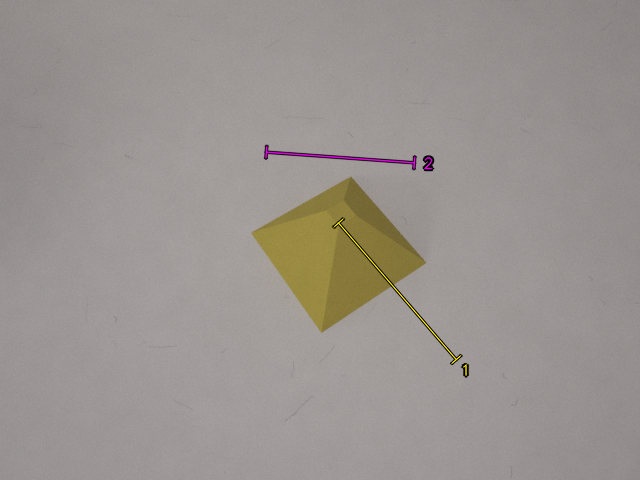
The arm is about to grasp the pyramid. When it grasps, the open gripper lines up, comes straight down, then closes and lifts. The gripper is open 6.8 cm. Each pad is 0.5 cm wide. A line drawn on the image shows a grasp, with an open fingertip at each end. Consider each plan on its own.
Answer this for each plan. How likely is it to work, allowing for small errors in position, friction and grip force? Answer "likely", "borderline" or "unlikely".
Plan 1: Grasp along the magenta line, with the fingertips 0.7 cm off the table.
unlikely
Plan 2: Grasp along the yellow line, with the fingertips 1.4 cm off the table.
unlikely
